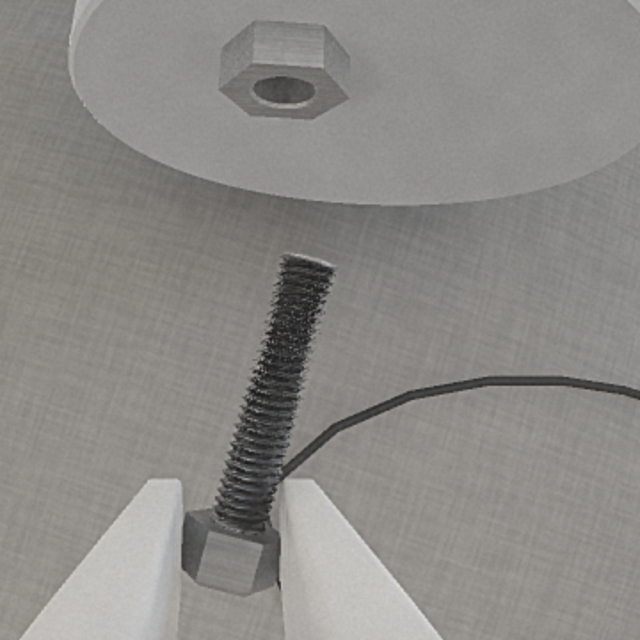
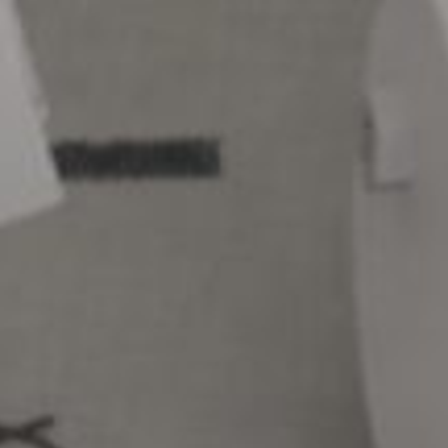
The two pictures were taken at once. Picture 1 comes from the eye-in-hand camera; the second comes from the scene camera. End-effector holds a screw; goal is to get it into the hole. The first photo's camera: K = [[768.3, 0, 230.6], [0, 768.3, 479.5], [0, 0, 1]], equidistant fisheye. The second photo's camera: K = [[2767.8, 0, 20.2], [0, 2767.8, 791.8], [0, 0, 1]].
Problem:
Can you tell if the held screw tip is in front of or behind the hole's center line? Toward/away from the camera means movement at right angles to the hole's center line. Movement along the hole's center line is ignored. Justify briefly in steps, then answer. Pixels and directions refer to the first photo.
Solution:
The first photo: tip at (310, 259), hole at (284, 93)
The second photo: tip at (225, 156), hole at (366, 141)
Let g be the gap along the axis, d the offset away from the first photo's camera, and s the offset to the right in the first photo
s ≈ 4.4 mm
In the first photo it looks 21.5 mm out along the axis: 0.88 g + 0.48 d - 0.01 s = 21.5
In the second photo it looks 1.4 mm across the axis (down is positive): 0.7 d + 0.71 s = 1.4
Solving: g = 25.8 mm, d = -2.5 mm
Answer: In front

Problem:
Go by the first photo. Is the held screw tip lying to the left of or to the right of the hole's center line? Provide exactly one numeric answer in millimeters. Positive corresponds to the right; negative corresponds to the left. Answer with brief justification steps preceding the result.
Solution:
Tip at (310, 259), hole at (284, 93)
Gap along the axis ≈ 25.9 mm
Pushed straight in, it lands at (316, 86)
Its miss has a component of 31.4 px to the right
Scale that way ≈ 7.13 px/mm
Offset = 31.4 / 7.13 = 4.4 mm
Answer: 4.4

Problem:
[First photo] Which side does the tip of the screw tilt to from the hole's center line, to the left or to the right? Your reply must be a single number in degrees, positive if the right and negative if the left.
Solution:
12

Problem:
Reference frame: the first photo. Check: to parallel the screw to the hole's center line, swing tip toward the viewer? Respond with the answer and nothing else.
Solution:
No
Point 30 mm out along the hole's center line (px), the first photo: (275, 292)
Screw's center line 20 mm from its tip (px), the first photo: (270, 405)
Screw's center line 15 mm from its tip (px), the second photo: (140, 158)
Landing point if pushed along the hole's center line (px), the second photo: (372, 149)

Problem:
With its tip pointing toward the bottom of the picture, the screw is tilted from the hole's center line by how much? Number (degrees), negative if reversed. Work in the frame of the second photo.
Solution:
2

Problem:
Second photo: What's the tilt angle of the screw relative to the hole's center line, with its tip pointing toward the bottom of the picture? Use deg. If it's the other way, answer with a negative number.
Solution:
2

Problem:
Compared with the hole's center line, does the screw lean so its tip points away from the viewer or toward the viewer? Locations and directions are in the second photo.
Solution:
Toward

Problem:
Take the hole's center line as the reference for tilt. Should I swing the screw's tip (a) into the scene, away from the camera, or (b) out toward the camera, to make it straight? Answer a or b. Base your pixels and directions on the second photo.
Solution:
a
